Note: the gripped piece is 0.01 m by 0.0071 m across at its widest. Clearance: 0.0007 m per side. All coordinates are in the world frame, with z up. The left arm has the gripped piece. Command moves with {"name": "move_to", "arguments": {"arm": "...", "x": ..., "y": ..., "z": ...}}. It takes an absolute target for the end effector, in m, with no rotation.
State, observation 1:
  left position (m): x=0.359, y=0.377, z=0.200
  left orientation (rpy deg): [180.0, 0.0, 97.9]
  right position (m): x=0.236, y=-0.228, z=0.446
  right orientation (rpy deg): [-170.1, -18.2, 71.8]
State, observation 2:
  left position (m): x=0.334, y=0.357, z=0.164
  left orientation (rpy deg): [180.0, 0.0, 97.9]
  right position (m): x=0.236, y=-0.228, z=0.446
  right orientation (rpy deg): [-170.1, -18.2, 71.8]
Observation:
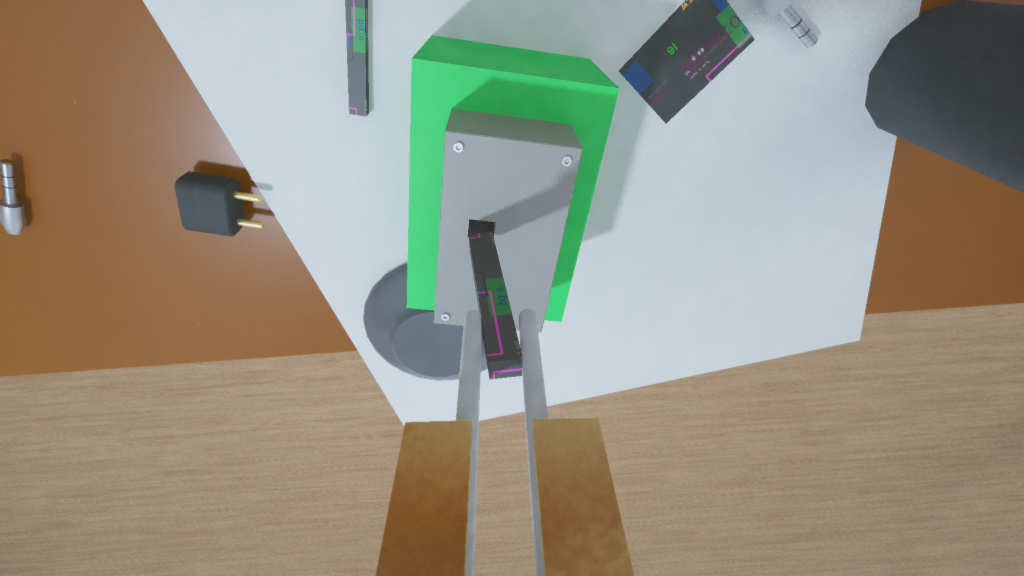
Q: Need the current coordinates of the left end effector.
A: x=0.334, y=0.357, z=0.164
